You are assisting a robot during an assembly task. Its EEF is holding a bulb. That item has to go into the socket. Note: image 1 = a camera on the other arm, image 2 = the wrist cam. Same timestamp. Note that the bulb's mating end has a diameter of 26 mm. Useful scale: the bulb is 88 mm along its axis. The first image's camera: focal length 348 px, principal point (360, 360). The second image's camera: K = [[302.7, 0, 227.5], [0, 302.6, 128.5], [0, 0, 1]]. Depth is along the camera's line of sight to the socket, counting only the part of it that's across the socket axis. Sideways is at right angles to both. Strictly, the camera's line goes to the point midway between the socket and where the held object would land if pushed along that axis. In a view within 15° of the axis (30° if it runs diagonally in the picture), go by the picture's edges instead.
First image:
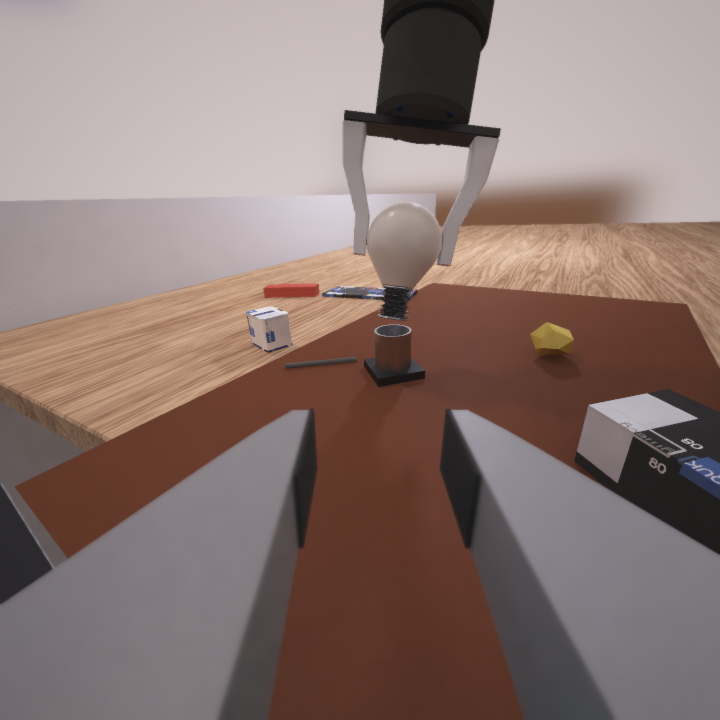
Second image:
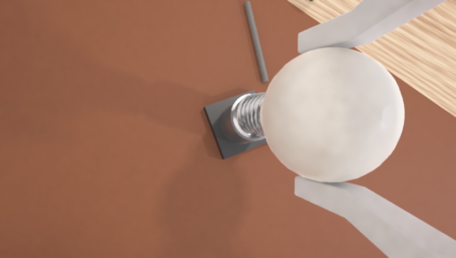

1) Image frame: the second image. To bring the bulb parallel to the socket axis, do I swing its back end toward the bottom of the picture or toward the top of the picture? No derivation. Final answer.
up

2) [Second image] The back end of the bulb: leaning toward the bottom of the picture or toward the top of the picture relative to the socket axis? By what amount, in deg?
down, 14°

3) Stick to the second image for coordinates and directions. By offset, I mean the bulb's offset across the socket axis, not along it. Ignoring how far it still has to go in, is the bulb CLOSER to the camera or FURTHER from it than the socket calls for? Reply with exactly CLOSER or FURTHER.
CLOSER

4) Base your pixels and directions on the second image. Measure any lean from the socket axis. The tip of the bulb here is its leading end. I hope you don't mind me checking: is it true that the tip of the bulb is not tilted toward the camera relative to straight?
No

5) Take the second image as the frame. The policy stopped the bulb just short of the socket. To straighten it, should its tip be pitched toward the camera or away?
Its tip should be pitched away from the camera.
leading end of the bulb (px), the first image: (392, 318)
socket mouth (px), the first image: (392, 330)
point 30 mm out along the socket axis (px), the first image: (392, 294)
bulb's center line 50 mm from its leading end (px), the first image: (401, 255)
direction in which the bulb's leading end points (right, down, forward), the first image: [-0.13, 0.97, 0.19]
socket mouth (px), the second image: (253, 117)
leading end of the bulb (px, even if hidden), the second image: (253, 114)
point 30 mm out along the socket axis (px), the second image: (271, 109)
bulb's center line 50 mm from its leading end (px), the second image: (312, 115)
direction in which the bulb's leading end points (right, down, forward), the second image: [-0.47, -0.05, 0.88]
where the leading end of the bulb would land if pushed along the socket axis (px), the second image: (247, 117)
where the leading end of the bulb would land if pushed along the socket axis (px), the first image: (393, 331)

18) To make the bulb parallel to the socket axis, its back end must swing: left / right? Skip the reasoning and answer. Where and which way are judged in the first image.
left
